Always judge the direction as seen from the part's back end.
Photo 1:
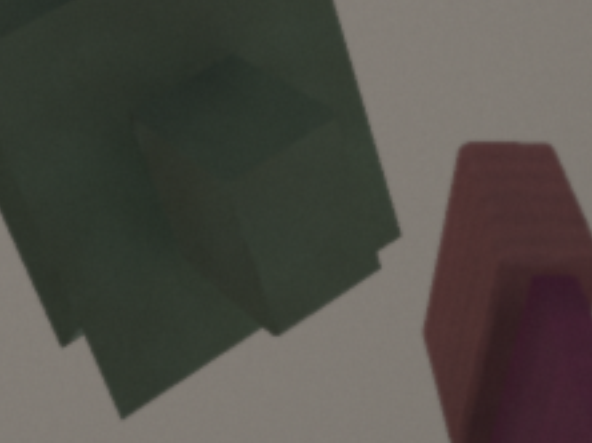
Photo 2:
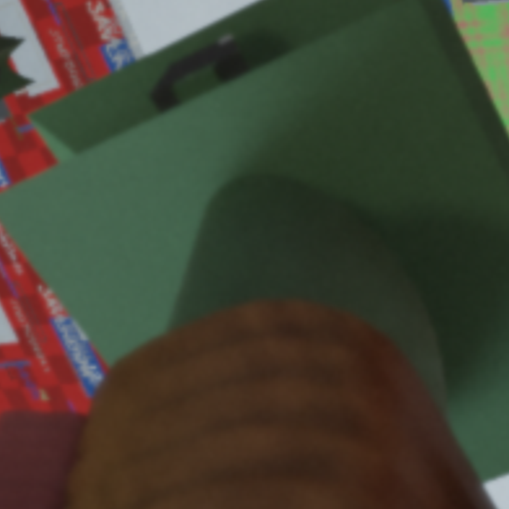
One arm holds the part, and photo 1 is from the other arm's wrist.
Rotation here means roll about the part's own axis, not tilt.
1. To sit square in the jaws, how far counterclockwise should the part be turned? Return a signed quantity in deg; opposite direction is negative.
-28.0
